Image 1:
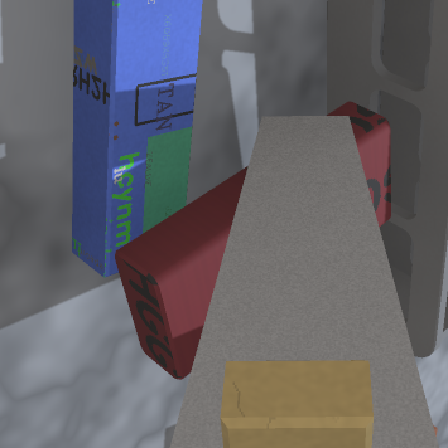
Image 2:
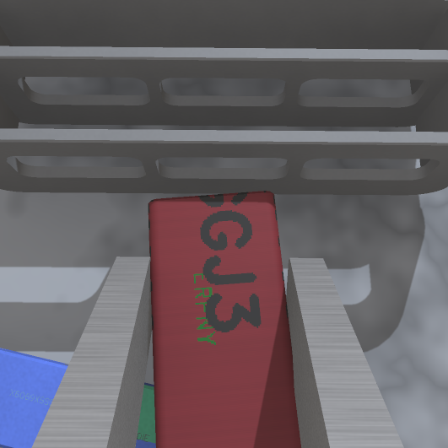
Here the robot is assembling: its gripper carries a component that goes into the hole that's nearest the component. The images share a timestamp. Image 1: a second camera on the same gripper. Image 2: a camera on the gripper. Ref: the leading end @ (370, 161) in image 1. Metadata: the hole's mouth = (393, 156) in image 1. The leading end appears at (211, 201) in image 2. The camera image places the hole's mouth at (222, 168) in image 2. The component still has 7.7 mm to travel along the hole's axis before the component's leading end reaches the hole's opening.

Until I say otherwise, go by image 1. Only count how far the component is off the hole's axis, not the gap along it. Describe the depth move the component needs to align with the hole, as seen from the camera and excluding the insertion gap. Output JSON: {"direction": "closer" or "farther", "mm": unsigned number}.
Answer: {"direction": "farther", "mm": 2}
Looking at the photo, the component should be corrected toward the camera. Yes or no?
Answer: No
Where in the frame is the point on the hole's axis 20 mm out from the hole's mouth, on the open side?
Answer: (330, 195)
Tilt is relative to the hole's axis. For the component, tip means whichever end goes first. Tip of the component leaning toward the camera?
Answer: Yes
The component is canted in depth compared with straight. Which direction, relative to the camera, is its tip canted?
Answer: Toward the camera
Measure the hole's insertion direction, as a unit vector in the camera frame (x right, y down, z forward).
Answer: [0.70, -0.44, 0.56]
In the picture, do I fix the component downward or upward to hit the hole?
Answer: Fix it downward in the picture.
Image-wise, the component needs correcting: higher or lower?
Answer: Lower
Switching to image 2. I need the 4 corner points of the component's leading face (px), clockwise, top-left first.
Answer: (149, 199), (272, 190), (267, 204), (155, 212)
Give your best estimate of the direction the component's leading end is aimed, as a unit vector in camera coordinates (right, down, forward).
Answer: [-0.08, -0.93, 0.36]
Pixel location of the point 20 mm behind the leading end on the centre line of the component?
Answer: (218, 294)
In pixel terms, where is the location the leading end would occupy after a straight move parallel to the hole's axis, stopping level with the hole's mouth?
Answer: (211, 168)
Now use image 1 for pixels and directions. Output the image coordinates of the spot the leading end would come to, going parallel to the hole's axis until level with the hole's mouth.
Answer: (393, 146)
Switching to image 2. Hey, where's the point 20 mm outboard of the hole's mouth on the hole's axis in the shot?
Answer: (222, 257)
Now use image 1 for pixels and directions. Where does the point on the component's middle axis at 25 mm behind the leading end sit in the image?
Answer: (286, 220)
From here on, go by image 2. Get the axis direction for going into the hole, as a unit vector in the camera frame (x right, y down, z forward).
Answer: [0.01, -0.93, 0.36]
